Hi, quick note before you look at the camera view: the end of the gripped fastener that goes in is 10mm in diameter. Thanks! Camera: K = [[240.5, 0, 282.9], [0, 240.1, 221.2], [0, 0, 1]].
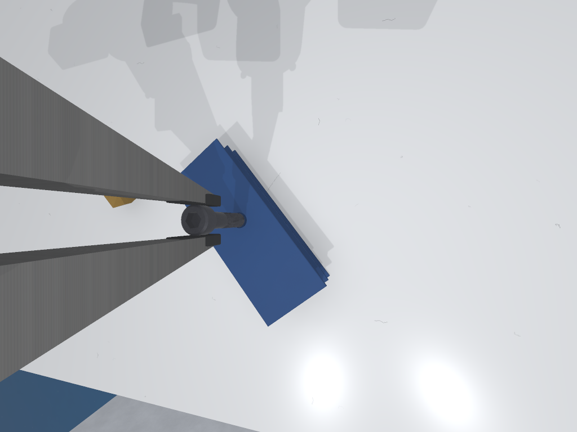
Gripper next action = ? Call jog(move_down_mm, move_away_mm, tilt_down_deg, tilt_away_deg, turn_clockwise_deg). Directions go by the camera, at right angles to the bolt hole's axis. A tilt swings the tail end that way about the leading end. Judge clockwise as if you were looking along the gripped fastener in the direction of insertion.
jog(0.0, -0.2, 0, 0, 0)
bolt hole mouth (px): [239, 220]
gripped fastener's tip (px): [238, 220]
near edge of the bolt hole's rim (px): [246, 220]
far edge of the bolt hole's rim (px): [232, 220]
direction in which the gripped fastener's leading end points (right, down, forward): [0.25, 0.00, 0.97]
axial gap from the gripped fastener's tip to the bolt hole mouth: 1.3 mm
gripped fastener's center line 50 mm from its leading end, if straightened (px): [194, 220]
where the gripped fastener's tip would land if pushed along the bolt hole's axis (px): [239, 220]
